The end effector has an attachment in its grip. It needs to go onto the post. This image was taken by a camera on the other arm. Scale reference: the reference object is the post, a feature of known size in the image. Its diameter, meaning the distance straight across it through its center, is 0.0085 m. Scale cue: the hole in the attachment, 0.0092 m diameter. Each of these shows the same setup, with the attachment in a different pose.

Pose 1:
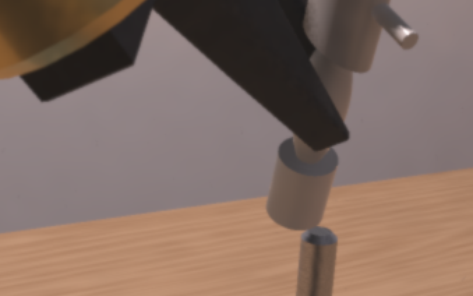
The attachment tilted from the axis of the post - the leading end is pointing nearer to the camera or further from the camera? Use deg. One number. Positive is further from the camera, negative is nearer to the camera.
20

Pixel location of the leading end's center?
x=294, y=210

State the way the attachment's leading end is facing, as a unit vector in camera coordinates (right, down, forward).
[-0.23, 0.72, 0.66]

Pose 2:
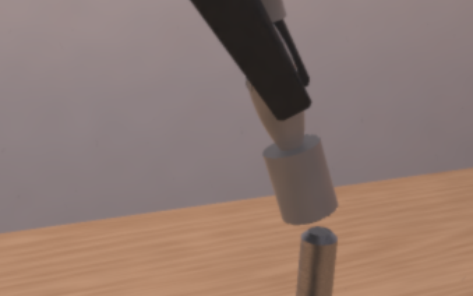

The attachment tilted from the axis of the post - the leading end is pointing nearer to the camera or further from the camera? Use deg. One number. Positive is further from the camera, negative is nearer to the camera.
1

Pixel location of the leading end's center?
x=310, y=212

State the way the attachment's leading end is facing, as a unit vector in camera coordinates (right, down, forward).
[0.23, 0.89, 0.39]

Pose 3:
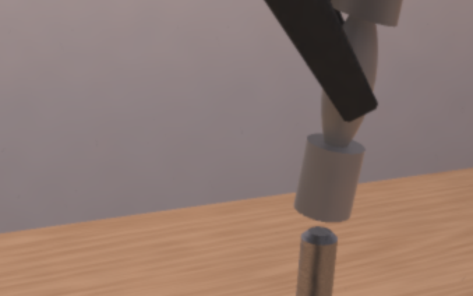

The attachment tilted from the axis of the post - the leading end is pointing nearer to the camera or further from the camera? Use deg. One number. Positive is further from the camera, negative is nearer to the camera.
-1

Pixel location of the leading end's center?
x=321, y=211

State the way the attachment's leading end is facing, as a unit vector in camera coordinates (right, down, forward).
[-0.21, 0.92, 0.34]

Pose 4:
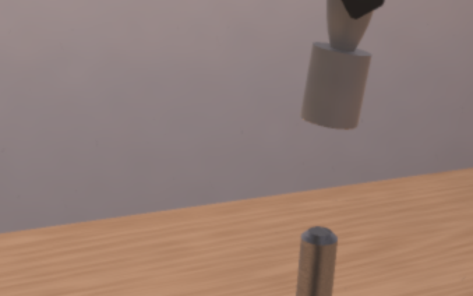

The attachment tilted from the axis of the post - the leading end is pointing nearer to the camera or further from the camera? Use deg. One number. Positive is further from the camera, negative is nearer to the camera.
-4

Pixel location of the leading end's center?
x=328, y=121

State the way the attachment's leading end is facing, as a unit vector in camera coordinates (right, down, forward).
[-0.19, 0.94, 0.30]

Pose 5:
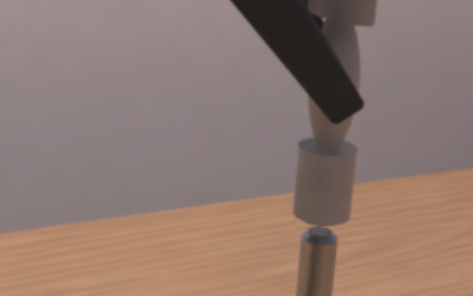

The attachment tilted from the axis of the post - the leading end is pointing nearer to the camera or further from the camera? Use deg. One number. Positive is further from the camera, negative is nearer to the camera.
0

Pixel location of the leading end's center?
x=321, y=215

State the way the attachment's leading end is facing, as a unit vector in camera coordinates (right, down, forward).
[-0.10, 0.92, 0.37]

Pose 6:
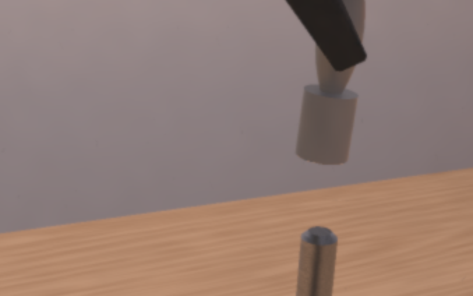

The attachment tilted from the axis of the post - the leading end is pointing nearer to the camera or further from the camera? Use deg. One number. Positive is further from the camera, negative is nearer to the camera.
-2

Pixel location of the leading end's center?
x=321, y=156

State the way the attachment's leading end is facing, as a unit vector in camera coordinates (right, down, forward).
[-0.16, 0.93, 0.34]

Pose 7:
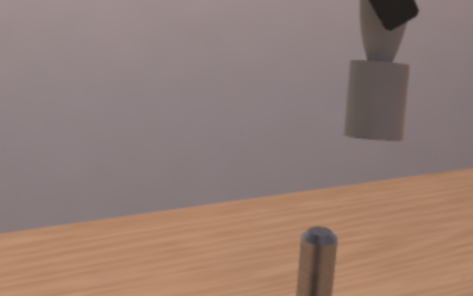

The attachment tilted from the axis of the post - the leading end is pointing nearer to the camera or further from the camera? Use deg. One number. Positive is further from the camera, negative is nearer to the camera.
-14

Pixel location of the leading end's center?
x=373, y=138

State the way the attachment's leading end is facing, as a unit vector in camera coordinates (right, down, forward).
[-0.08, 0.99, 0.13]
